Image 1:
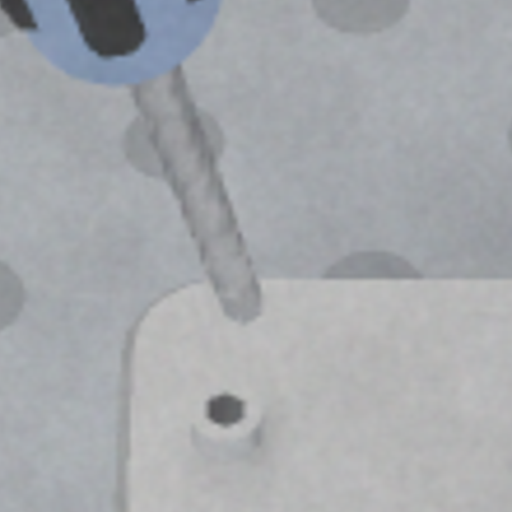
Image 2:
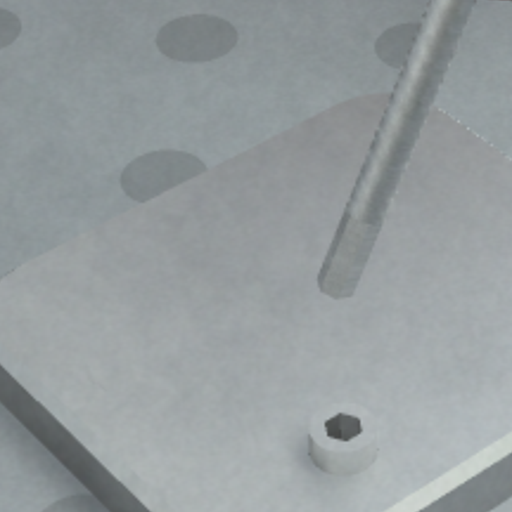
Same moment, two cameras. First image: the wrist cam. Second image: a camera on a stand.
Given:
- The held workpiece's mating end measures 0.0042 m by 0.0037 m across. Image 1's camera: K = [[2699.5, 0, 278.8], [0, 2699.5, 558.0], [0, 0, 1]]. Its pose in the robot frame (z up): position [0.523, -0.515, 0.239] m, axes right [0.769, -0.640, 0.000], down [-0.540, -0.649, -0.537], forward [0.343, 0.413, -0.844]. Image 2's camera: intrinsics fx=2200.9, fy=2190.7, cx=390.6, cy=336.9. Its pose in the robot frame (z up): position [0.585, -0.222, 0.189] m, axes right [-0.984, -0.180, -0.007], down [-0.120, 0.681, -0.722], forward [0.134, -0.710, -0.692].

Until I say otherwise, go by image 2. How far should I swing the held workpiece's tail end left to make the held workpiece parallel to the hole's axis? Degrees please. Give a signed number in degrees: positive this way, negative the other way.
20.6
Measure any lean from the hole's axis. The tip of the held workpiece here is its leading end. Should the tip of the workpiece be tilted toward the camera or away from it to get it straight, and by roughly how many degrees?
Away from the camera, 9.4°
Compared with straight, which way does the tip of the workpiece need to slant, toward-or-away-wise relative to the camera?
Away from the camera
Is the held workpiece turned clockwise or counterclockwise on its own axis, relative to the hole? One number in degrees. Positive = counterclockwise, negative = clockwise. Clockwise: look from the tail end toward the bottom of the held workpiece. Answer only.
0.0
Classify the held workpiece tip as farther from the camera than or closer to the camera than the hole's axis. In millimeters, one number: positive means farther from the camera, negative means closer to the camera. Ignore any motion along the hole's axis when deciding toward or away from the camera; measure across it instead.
2.3
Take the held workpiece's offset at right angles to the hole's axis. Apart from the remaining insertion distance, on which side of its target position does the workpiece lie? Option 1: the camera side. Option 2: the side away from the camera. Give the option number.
2
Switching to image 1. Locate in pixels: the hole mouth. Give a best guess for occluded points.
(225, 409)
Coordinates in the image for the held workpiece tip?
(243, 304)
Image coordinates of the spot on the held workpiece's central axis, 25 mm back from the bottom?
(213, 227)
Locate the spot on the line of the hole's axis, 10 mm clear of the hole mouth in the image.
(223, 351)
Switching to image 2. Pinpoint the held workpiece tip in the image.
(333, 289)
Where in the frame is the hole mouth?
(343, 427)
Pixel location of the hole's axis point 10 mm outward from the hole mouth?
(341, 363)
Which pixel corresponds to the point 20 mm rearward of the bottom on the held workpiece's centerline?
(398, 132)
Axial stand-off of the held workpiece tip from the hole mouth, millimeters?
18.7 mm
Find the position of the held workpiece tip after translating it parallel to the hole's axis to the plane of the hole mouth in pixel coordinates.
(337, 412)
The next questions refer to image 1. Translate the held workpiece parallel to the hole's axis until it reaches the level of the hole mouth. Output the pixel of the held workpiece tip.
(245, 417)
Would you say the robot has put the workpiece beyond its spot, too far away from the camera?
No
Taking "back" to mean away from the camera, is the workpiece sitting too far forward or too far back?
too far forward
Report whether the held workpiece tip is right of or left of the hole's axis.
Right
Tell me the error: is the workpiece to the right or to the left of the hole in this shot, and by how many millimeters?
To the right, 2.1 millimeters
